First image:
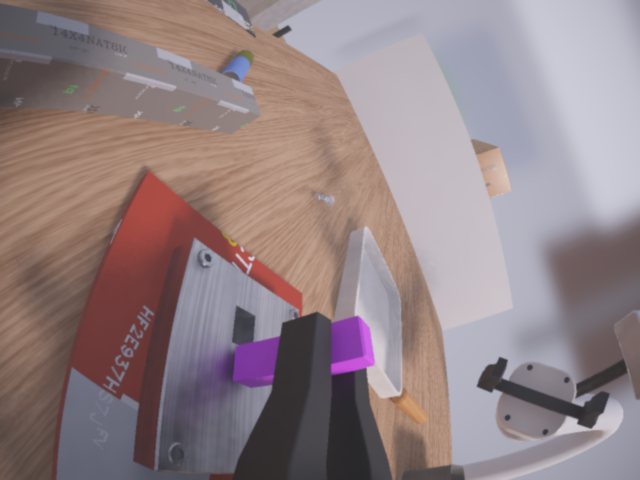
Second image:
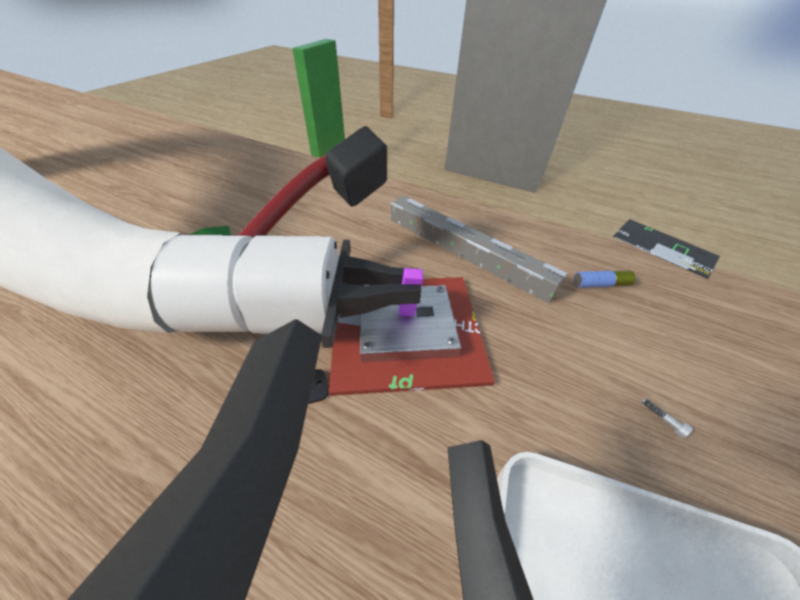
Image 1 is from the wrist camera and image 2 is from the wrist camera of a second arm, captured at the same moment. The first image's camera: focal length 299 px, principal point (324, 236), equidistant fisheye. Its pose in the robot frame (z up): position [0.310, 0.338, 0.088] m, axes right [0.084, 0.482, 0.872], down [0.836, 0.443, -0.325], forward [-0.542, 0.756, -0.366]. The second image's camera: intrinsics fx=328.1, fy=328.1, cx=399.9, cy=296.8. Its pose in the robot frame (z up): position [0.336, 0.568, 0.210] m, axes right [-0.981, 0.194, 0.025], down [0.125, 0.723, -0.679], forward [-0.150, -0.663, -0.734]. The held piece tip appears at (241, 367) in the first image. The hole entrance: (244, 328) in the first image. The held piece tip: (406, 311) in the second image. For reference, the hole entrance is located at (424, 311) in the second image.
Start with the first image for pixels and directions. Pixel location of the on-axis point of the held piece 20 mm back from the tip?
(294, 357)

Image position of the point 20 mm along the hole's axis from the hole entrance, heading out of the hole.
(291, 317)

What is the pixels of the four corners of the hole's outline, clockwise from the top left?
(236, 304), (255, 315), (252, 351), (231, 342)

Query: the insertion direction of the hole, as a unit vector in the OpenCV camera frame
[-0.87, 0.32, 0.37]

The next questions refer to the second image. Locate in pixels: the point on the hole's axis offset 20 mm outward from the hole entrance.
(427, 293)

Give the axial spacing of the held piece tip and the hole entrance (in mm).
0.8

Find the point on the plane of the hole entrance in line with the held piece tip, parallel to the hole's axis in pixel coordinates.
(406, 312)

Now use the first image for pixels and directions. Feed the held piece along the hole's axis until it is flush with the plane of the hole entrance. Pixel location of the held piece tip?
(239, 367)

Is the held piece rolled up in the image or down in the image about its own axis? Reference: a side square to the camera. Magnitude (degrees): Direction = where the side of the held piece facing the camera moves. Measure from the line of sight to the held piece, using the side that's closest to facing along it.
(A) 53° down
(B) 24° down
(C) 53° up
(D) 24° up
D

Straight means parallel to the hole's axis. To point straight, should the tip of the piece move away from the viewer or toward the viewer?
away

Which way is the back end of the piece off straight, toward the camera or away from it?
Away from the camera, by 5°.

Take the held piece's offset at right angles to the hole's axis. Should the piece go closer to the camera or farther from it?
Farther

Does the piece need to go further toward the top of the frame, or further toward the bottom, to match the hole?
Further toward the top

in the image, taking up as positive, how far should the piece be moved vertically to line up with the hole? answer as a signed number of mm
+13.0 mm

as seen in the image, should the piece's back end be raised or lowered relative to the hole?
it should be lowered.
